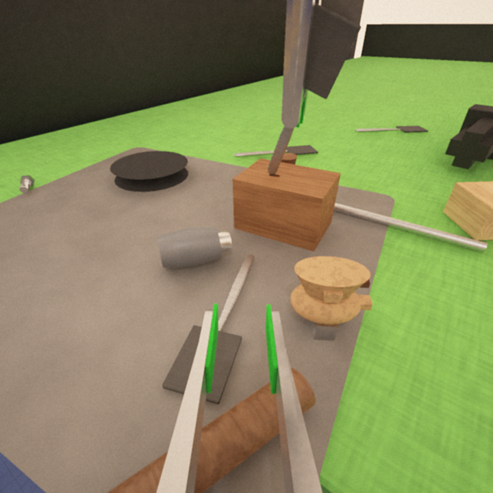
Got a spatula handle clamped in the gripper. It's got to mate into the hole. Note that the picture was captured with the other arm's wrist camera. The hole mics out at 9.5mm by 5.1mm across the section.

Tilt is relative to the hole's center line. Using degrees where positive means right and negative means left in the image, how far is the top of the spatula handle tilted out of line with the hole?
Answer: 14°
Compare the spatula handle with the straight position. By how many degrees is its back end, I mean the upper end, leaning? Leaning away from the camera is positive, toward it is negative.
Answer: -22°
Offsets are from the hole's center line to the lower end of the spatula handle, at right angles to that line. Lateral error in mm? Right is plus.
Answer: -3.2 mm
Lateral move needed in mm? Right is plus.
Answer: 3.2 mm
